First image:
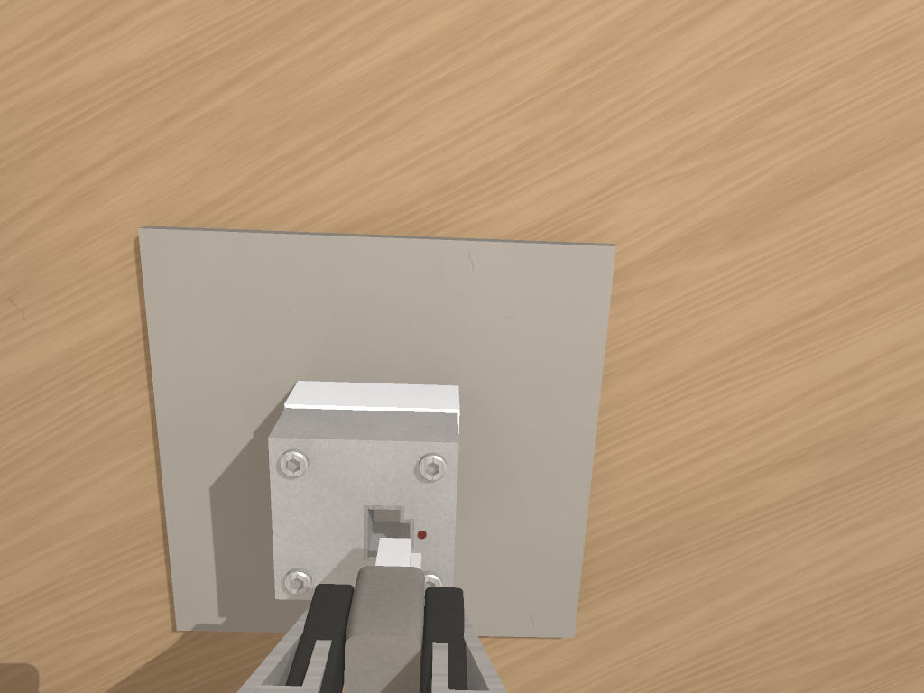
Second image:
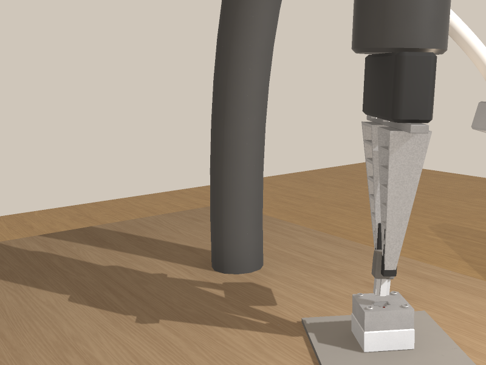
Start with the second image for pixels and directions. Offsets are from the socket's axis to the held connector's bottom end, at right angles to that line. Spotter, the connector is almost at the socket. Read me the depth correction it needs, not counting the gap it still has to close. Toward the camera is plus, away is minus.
-3 mm
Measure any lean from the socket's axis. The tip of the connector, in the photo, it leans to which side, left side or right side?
left
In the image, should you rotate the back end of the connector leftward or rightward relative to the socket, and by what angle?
Leftward, 5°
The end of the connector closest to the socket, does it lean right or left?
It leans left.
